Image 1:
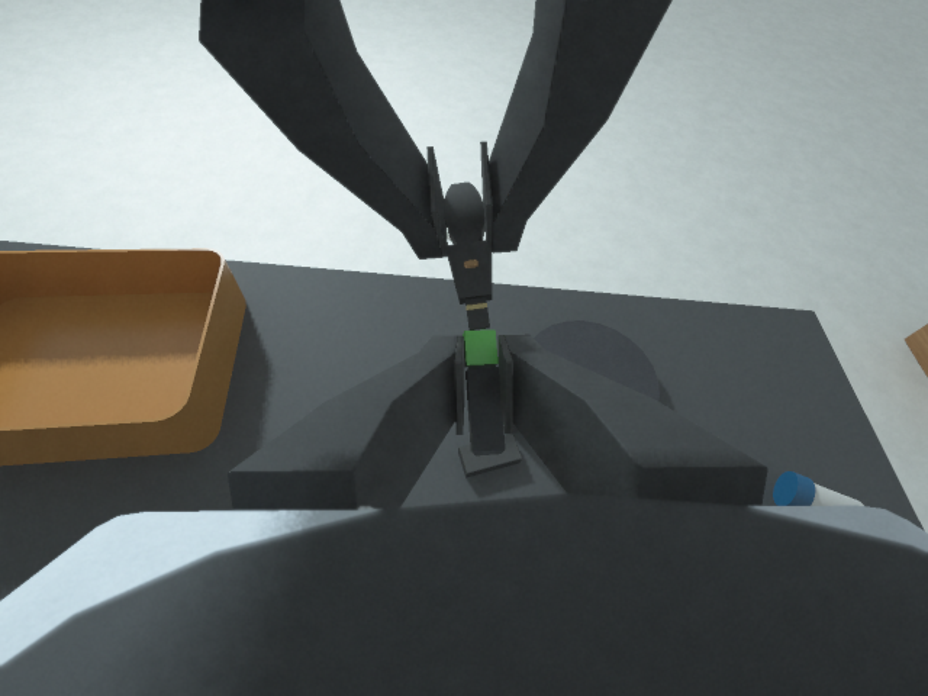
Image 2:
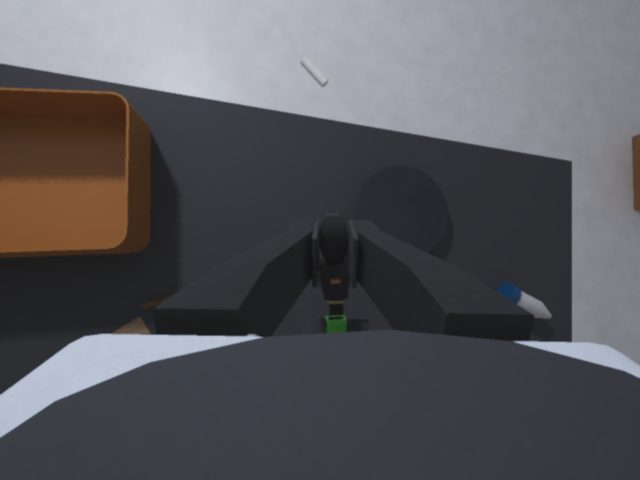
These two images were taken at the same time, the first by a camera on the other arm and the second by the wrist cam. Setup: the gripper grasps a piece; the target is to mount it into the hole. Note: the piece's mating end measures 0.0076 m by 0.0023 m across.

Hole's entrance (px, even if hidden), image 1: (478, 332)
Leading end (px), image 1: (479, 328)
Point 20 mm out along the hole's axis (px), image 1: (474, 278)
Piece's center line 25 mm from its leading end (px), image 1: (470, 263)
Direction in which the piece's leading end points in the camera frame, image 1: [0.12, 0.98, -0.18]
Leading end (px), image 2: (336, 314)
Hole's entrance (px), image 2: (335, 318)
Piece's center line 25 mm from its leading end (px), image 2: (334, 272)
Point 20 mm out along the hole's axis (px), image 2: (336, 284)
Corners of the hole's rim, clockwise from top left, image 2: (327, 317), (342, 316), (343, 318), (328, 320)
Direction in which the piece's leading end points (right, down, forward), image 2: [0.04, 0.96, 0.29]
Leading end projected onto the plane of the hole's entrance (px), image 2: (336, 316)
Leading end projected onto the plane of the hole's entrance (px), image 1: (479, 333)
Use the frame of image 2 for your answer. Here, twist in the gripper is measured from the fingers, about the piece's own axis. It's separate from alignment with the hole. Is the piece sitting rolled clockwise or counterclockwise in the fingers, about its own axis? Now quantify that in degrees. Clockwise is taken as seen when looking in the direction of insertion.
Can't tell exactly from this view: probably between 20.0 deg clockwise and 13.0 deg counterclockwise. A closer look or another angle would help.
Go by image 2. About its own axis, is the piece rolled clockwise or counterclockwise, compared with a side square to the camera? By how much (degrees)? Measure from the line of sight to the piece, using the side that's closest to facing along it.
Can't tell exactly from this view: somewhere between 13.0 deg clockwise and 20.0 deg counterclockwise. A closer look or another angle would help.
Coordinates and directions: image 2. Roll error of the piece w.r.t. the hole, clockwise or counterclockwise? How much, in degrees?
Unclear from this view: probably between 34.0 deg clockwise and 1.0 deg clockwise. I'd look again from closer, or from another side.
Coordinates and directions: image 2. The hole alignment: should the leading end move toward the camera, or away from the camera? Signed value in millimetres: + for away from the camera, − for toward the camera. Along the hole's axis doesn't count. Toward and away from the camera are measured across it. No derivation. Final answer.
-1.4
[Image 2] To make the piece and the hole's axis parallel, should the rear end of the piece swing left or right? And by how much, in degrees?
3.1 deg right
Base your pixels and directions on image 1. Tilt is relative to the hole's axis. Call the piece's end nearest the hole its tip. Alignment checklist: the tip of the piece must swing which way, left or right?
left
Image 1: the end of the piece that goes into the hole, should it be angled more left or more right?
left
